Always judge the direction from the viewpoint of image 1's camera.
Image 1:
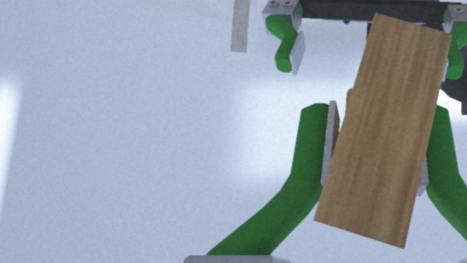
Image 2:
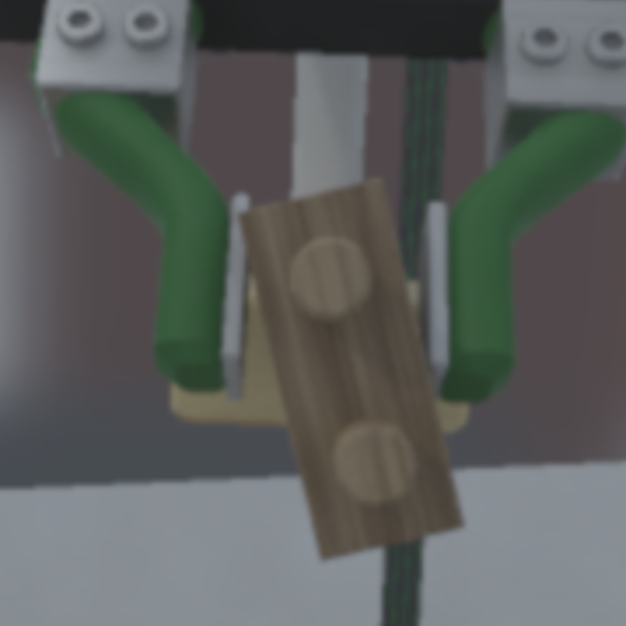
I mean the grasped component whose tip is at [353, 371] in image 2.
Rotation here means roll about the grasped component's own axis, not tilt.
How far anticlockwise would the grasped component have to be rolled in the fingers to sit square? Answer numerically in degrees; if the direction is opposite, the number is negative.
+16
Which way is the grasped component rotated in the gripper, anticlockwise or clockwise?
Clockwise
